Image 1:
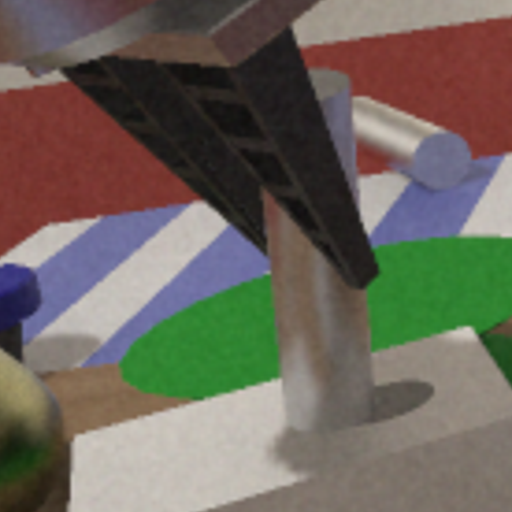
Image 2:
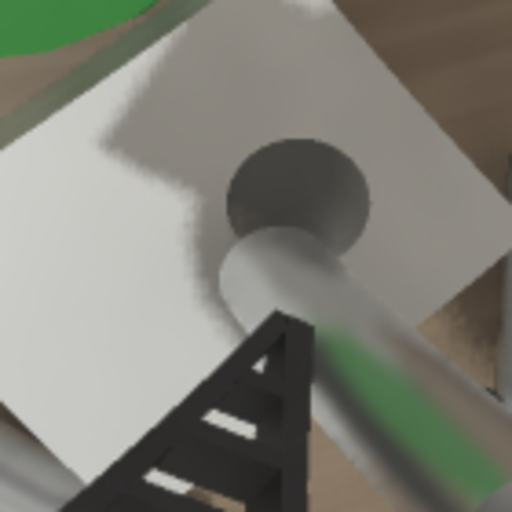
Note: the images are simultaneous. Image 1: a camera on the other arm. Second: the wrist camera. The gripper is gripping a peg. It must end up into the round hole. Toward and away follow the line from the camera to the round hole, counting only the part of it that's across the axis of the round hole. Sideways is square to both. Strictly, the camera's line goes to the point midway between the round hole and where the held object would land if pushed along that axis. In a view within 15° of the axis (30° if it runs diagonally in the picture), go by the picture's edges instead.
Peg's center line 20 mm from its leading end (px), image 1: (321, 309)
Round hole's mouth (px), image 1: (381, 402)
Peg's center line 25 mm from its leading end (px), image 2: (353, 361)
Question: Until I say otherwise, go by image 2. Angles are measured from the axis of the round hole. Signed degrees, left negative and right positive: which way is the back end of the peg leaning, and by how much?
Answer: +8.5°
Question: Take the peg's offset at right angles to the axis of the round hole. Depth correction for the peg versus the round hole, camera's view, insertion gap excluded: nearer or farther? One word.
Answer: nearer
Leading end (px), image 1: (330, 408)
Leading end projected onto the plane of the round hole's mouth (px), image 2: (272, 268)
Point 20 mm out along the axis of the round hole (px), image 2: (324, 247)
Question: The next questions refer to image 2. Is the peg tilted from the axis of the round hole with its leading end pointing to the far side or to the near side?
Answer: Near side
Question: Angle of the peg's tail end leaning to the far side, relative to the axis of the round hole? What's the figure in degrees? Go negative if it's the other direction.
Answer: 10.7
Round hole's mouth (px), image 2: (299, 204)
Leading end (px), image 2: (276, 276)
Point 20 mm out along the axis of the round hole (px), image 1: (359, 300)
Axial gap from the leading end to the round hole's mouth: 3.5 mm
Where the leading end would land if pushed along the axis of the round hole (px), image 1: (334, 426)
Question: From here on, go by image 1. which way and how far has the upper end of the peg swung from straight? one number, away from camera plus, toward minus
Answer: -12.3°
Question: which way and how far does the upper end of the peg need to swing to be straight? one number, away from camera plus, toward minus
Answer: +12.3°
